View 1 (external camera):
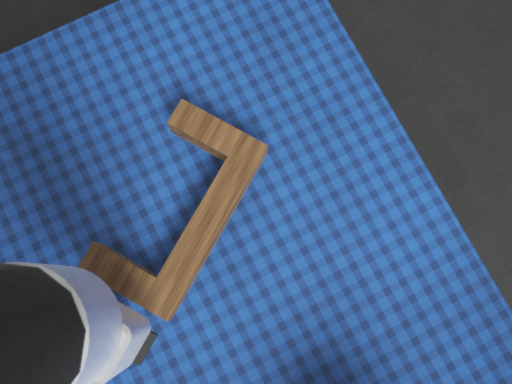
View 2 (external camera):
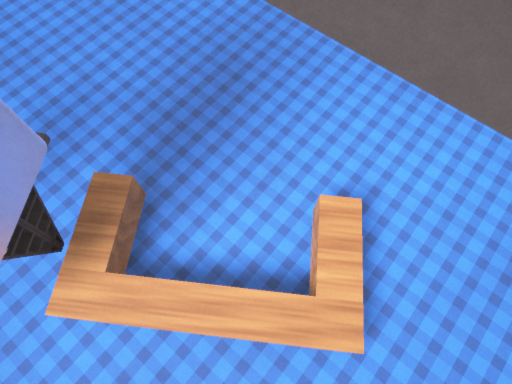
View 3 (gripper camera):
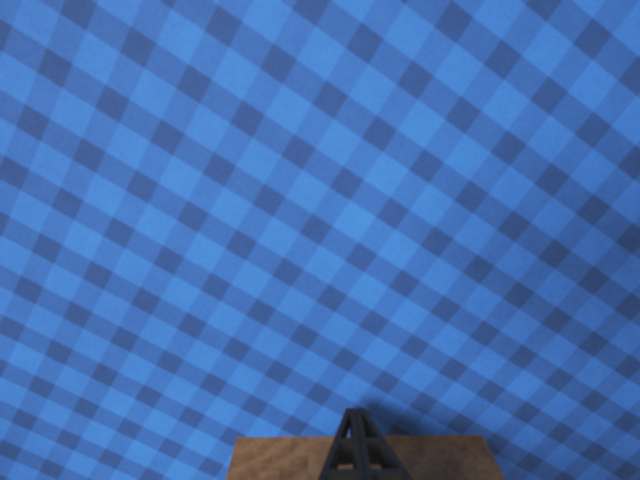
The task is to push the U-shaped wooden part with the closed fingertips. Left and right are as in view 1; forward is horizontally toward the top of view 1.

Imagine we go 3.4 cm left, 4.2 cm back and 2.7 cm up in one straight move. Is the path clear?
Yes.
